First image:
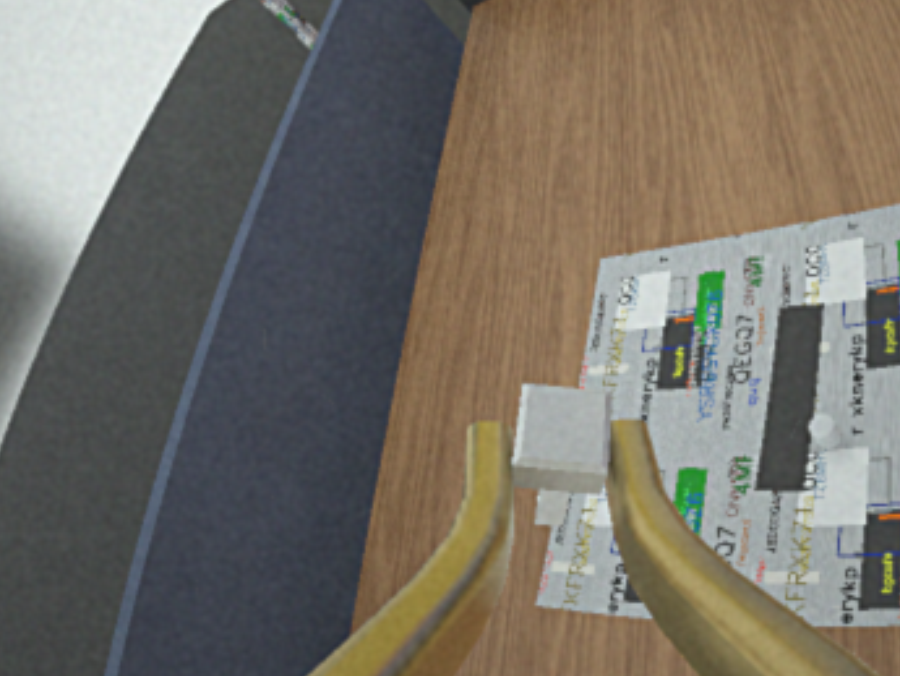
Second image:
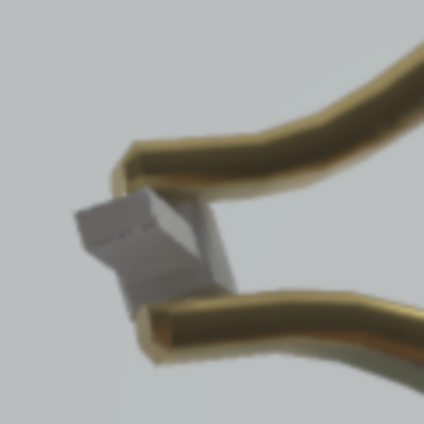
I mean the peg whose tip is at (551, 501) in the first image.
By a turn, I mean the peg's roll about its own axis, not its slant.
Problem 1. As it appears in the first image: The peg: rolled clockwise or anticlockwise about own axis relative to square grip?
Clockwise

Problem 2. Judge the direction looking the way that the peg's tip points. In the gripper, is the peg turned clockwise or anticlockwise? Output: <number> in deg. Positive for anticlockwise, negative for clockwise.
-7

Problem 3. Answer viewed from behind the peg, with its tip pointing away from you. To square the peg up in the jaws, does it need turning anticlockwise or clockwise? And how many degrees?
Anticlockwise, 7°

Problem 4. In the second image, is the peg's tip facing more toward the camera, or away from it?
Toward
